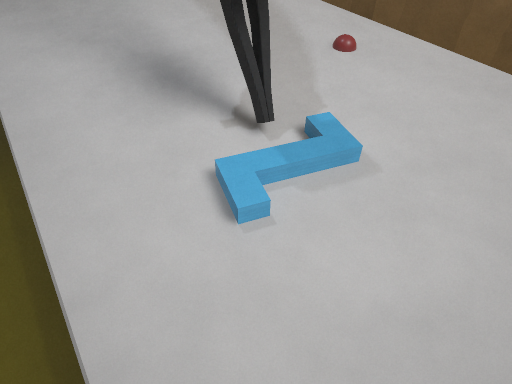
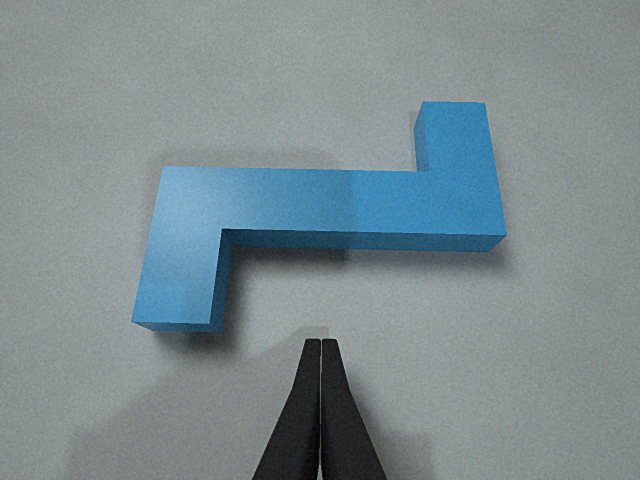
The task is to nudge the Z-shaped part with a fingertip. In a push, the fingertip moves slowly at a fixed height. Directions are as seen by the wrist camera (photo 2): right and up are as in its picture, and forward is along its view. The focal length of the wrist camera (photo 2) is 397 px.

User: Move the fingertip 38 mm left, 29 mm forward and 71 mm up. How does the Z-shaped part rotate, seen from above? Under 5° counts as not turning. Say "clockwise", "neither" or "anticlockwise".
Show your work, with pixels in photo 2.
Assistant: The push goes from [320, 371] to [218, 157].
In photo 2, it goes mostly up.
The center of mass is at [328, 209].
The push's line passes left of the center of mass.
Pushing up, left of the center of mass, turns it clockwise.
Answer: clockwise
